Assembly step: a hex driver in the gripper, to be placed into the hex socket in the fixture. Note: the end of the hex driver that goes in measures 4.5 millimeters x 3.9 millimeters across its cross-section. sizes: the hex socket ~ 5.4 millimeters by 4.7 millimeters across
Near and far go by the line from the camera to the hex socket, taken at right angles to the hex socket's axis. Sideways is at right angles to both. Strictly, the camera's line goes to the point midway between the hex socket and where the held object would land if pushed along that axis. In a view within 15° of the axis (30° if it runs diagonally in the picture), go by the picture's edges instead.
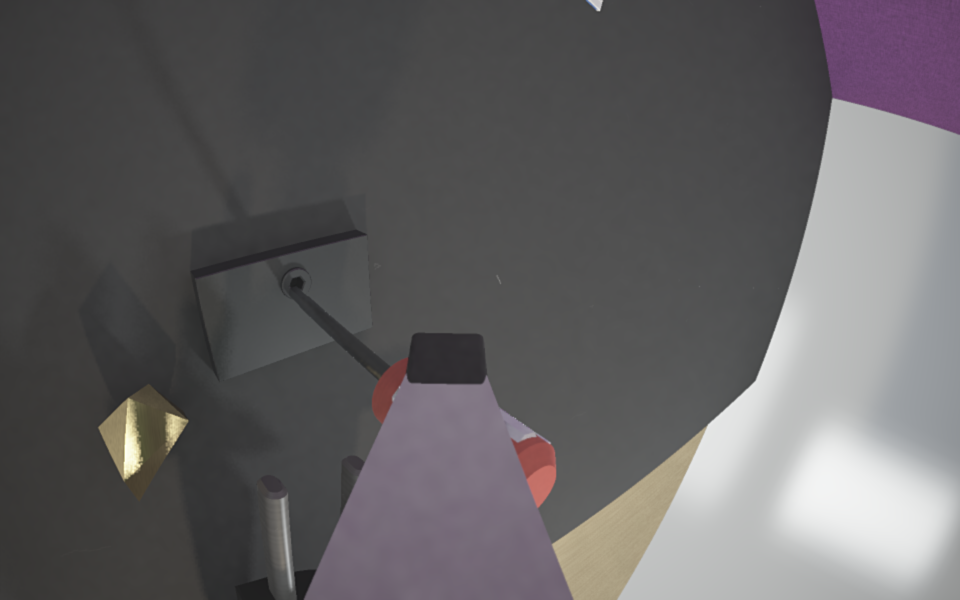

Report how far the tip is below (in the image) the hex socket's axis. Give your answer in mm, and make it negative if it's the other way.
+3
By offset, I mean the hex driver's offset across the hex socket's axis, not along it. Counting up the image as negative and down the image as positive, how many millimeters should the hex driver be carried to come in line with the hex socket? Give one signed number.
-3 mm
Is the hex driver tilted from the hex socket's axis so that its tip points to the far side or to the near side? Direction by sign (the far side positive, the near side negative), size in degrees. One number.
+1
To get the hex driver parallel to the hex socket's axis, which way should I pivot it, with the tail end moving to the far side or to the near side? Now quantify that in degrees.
1 degree to the far side
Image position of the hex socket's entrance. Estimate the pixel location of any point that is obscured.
(297, 284)
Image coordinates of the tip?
(294, 292)
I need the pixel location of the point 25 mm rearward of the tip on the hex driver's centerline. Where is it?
(324, 320)
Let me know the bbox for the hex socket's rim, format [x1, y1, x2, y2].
[290, 277, 304, 291]
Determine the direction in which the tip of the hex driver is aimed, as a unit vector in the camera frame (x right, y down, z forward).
[-0.66, -0.34, 0.67]
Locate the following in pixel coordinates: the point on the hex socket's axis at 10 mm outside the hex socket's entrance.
(309, 294)
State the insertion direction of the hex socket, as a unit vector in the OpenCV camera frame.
[-0.69, -0.33, 0.64]
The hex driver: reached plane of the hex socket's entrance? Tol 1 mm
Yes
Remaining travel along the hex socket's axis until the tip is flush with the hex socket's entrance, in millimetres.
0 mm
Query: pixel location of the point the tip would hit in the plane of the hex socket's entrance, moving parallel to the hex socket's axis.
(293, 291)
